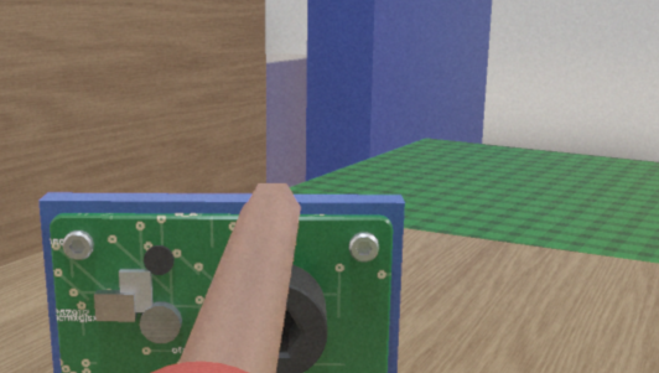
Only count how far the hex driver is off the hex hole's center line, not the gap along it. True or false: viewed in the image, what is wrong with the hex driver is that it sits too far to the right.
False

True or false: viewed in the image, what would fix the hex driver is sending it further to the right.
True

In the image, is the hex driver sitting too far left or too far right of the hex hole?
Left

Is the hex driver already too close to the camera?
Yes

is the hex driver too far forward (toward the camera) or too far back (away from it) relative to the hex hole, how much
too far forward, 24.9 mm

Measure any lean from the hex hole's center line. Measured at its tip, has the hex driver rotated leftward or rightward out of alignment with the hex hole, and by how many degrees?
Rightward, 2°

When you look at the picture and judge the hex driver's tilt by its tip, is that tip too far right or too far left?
The tip is too far right.

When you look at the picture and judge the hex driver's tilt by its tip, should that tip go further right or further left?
The tip should go further left.
